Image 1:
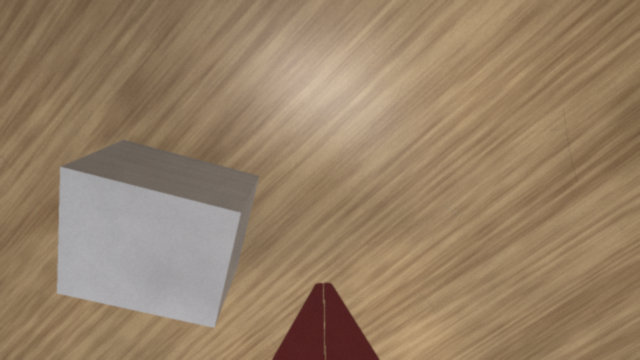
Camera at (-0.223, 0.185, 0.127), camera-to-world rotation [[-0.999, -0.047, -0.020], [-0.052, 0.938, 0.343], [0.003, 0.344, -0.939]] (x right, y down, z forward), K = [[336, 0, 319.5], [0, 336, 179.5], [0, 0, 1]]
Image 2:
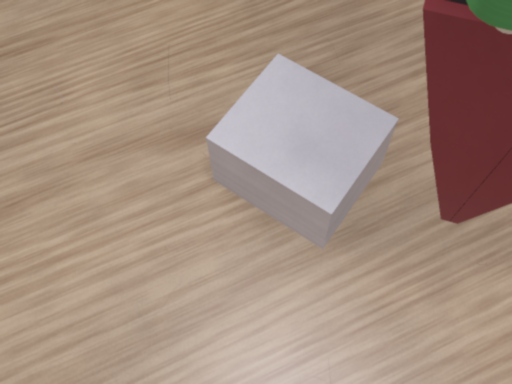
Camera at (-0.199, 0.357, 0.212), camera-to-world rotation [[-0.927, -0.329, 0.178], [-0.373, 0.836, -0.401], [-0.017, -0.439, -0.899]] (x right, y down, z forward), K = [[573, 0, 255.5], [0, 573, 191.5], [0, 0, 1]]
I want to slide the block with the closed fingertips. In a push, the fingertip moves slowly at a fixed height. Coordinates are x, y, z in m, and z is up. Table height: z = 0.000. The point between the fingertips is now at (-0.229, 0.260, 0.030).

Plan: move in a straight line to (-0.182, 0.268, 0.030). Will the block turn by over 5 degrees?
Yes.

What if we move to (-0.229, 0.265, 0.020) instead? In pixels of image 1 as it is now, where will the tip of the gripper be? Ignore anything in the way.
(323, 280)

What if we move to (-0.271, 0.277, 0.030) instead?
(435, 327)

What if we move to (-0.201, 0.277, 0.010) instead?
(254, 287)

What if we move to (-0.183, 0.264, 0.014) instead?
(206, 263)

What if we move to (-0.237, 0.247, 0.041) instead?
(354, 276)
